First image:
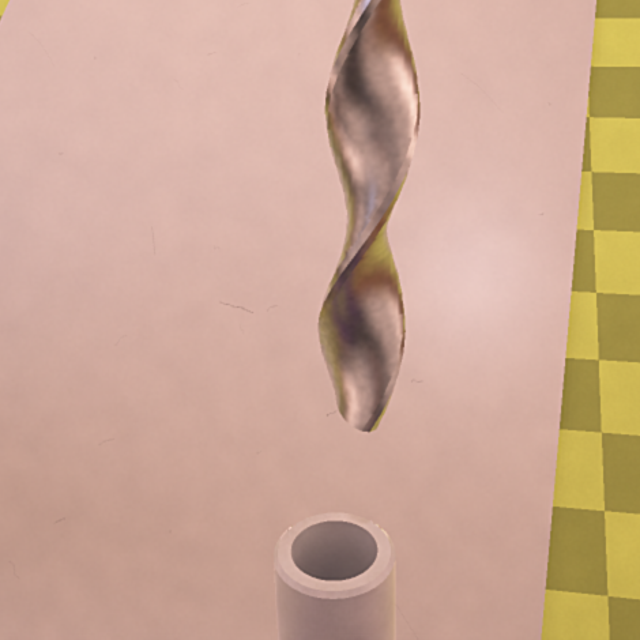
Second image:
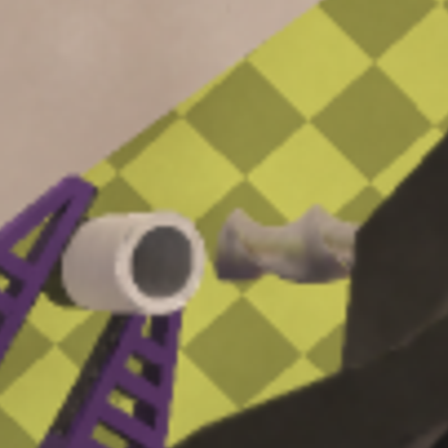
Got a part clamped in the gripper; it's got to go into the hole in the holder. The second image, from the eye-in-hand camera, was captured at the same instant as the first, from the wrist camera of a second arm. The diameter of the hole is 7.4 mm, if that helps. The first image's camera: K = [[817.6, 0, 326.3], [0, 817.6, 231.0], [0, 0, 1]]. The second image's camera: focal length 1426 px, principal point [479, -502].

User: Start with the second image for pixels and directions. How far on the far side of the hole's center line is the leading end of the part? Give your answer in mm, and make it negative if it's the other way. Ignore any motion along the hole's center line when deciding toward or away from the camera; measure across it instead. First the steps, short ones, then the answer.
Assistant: The second image: leading end at [230, 244], hole at [162, 262]
The first image: leading end at [357, 409], hole at [334, 549]
Let g be the gap along the axis, d the offset away from the second image's camera, and s the offset downward in the second image
s ≈ -1.6 mm
In the second image it looks 7.1 mm out along the axis: 0.32 g + 0.95 d + 0.01 s = 7.1
In the first image it looks 10.9 mm out along the axis: 0.76 g + 0.31 d - 0.57 s = 10.9
Solving: g = 11.7 mm, d = 3.6 mm
So: 3.6
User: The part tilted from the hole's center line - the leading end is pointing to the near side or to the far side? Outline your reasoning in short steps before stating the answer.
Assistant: If it were straight, the part would be seen about 21° from end-on
It's seen about 25° from end-on
Its tail end leans 25 - 21 = 4° to the far side, so its leading end points to the near side
So: Near side
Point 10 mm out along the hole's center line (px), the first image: [331, 449]
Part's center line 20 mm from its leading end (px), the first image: [368, 179]
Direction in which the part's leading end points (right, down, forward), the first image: [-0.03, 0.95, 0.30]
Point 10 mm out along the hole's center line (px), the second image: [193, 261]
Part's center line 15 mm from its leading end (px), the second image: [293, 243]
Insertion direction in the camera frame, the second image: [-0.50, 0.41, 0.76]
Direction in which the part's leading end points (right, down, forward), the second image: [-0.55, 0.39, 0.73]
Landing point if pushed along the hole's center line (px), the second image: [192, 246]
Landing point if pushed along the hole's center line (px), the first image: [359, 525]
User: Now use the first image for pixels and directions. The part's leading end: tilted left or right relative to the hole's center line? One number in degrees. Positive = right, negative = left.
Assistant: -3
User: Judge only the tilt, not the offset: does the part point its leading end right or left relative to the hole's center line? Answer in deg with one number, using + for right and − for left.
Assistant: -3
